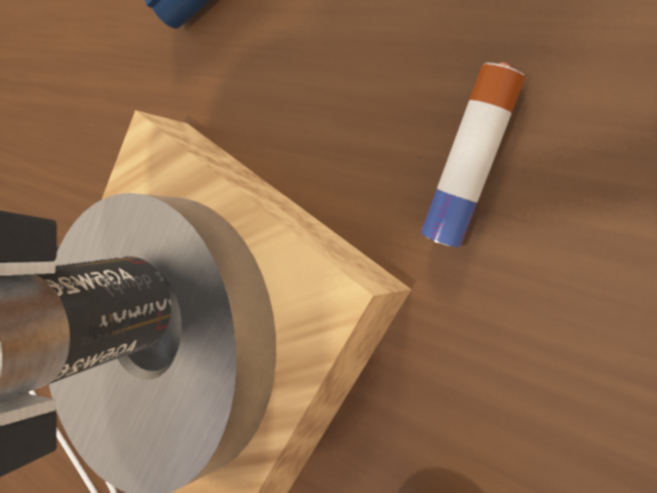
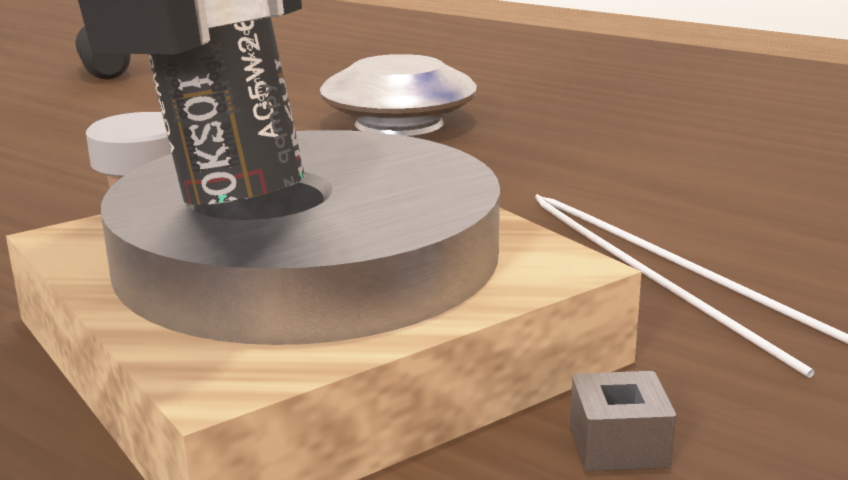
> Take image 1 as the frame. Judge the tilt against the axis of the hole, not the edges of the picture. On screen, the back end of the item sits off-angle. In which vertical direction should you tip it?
Up
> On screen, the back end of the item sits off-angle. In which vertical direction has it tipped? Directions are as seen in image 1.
Down
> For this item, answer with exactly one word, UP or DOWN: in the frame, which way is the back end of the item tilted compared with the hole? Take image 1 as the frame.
DOWN
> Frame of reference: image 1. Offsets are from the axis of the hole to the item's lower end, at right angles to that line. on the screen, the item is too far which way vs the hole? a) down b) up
b
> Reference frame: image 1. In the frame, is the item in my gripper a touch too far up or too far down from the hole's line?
up
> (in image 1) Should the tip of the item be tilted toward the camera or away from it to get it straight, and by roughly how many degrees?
Toward the camera, 11.5°
